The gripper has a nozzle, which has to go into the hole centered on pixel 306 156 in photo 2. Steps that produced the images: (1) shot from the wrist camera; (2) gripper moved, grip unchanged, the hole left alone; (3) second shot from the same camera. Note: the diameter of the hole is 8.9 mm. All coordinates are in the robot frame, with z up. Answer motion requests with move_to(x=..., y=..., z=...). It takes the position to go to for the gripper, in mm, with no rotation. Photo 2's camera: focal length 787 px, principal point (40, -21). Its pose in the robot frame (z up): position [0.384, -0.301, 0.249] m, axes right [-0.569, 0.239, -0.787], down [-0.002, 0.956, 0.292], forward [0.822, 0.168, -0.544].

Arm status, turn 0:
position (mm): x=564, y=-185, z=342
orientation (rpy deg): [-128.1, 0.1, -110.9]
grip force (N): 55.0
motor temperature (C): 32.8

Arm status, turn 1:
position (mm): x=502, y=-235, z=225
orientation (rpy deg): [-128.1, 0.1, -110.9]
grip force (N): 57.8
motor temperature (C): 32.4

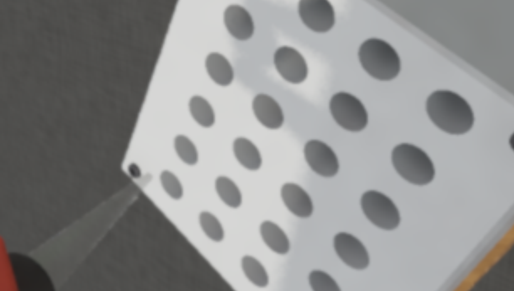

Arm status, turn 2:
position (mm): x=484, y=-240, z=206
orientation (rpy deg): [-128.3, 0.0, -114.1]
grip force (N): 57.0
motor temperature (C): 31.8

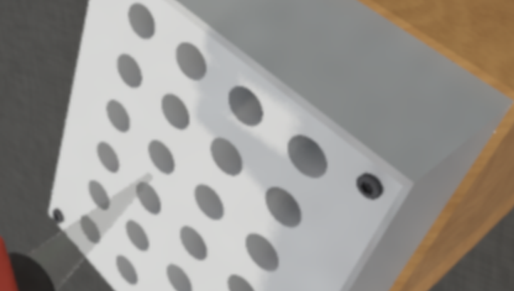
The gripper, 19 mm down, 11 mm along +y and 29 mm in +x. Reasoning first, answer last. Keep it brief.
Now at x=484, y=-240, z=206
Move by x=29, y=11, z=-19
x: 484 + 29 = 513
y: -240 + 11 = -229
z: 206 - 19 = 187
Final answer: move_to(x=513, y=-229, z=187)

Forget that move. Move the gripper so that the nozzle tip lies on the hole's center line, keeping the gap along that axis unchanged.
move_to(x=476, y=-231, z=206)
